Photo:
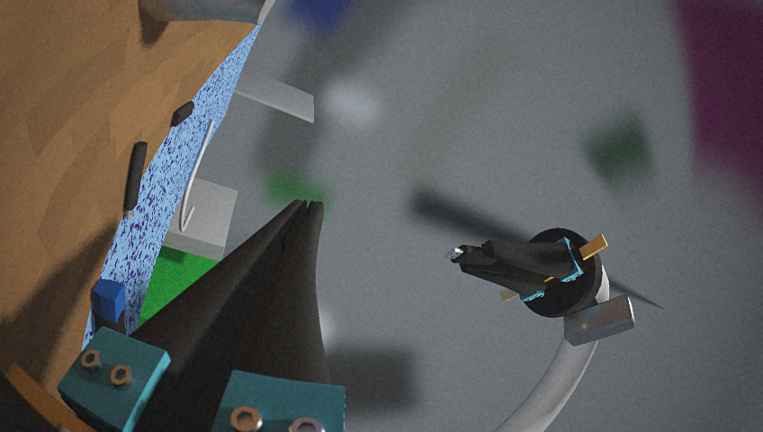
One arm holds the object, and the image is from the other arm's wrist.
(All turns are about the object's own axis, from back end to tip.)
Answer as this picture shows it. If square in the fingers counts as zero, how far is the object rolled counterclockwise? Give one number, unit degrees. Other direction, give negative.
+6
